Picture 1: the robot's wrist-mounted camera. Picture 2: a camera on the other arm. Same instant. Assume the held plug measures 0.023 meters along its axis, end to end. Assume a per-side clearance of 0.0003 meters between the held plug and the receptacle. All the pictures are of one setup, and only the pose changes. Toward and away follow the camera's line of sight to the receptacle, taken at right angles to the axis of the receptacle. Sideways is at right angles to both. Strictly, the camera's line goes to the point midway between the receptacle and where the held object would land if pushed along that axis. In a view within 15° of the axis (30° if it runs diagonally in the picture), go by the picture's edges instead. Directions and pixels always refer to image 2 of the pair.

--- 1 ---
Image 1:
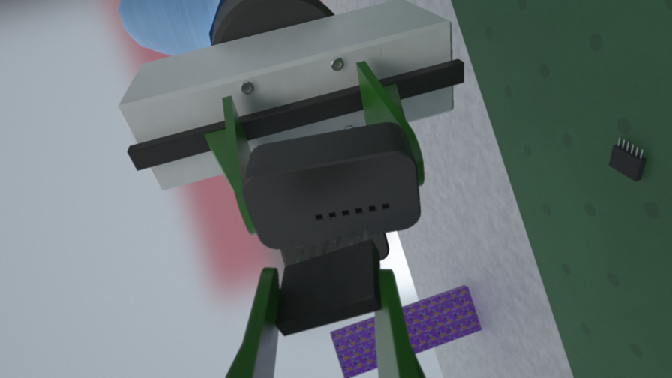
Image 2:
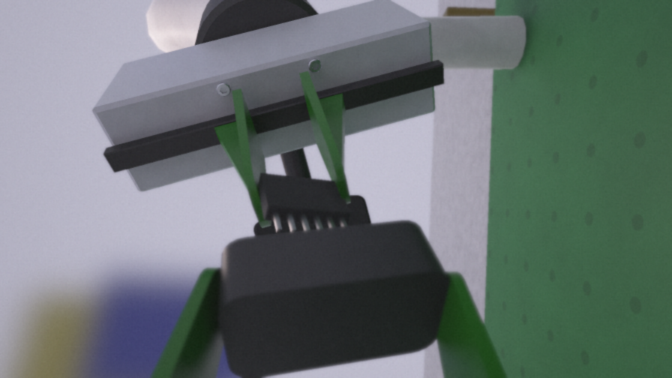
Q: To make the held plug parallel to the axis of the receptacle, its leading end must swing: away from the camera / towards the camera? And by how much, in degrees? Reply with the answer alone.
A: away, 0.7°
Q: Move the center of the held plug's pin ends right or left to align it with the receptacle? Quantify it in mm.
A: right, 5.4 mm
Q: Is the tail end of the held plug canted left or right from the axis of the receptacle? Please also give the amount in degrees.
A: left, 4.4°

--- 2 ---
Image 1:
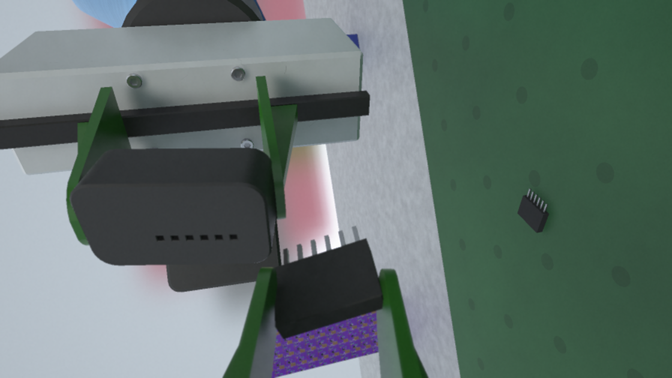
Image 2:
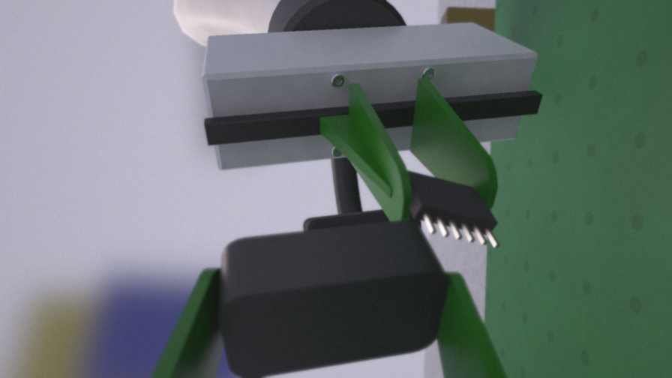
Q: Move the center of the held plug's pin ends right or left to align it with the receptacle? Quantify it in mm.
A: left, 26.8 mm
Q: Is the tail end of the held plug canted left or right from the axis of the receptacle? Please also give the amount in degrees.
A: right, 5.2°

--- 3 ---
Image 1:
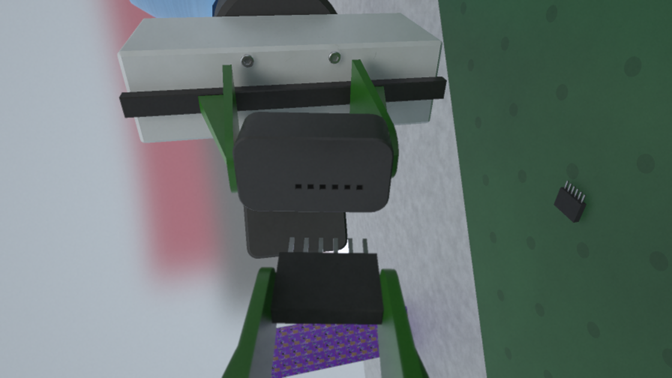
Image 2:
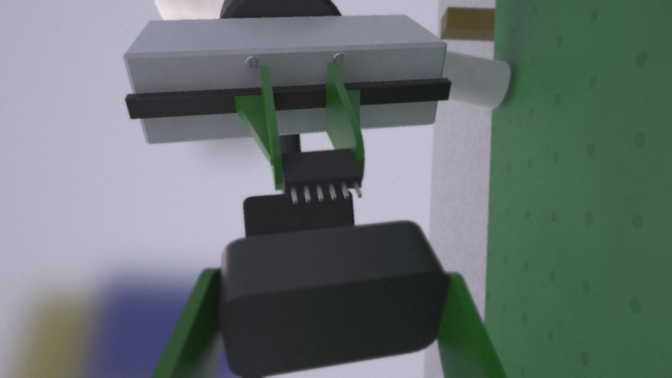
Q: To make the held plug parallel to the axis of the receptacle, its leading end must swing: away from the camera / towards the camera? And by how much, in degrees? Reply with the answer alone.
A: 0.0°
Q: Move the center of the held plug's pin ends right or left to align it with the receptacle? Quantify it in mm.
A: 0.0 mm
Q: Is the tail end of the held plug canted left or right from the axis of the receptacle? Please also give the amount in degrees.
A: 0.0°

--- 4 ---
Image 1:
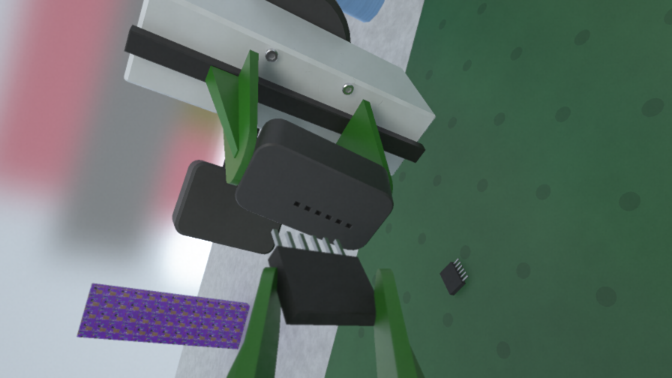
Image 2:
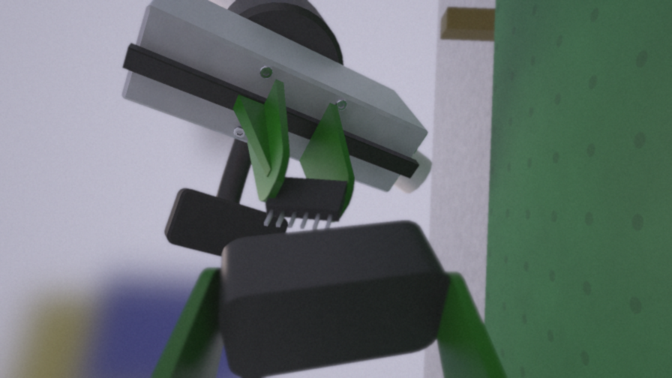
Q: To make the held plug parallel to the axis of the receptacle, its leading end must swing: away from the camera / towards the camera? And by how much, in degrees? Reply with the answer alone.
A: away, 5.2°
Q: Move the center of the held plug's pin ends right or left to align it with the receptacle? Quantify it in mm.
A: right, 10.3 mm
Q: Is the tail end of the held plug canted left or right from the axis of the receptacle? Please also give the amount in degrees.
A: right, 20.2°

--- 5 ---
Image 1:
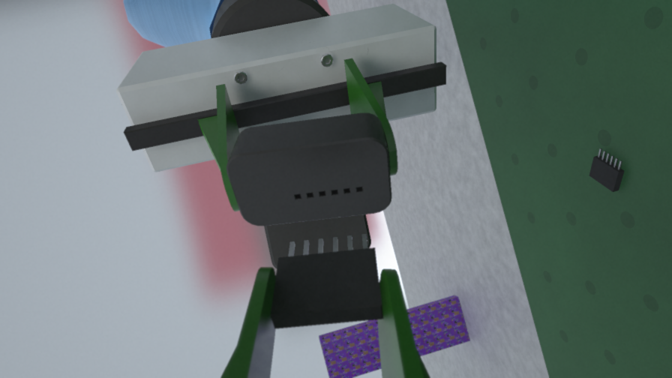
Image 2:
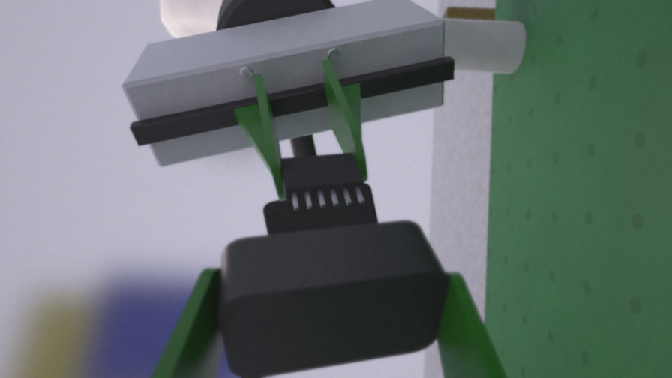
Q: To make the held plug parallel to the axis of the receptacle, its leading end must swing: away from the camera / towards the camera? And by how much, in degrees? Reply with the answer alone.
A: towards, 0.2°
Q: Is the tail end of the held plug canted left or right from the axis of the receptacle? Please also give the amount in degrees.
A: left, 0.2°

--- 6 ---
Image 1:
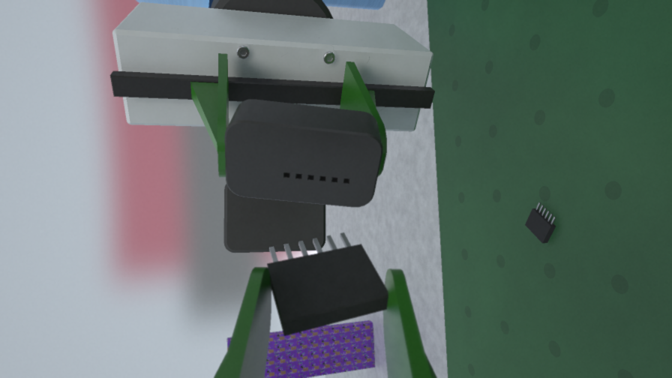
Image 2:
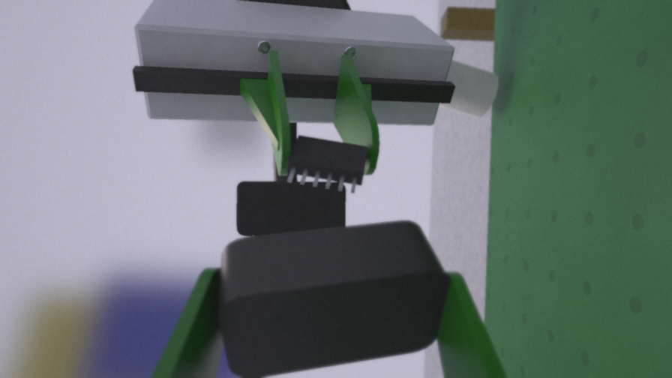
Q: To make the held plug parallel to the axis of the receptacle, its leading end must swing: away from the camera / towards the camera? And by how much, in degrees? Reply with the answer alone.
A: away, 4.8°
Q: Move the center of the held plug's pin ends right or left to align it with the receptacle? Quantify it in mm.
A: right, 0.9 mm
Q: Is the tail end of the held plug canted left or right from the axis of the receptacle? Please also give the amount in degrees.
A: right, 17.5°
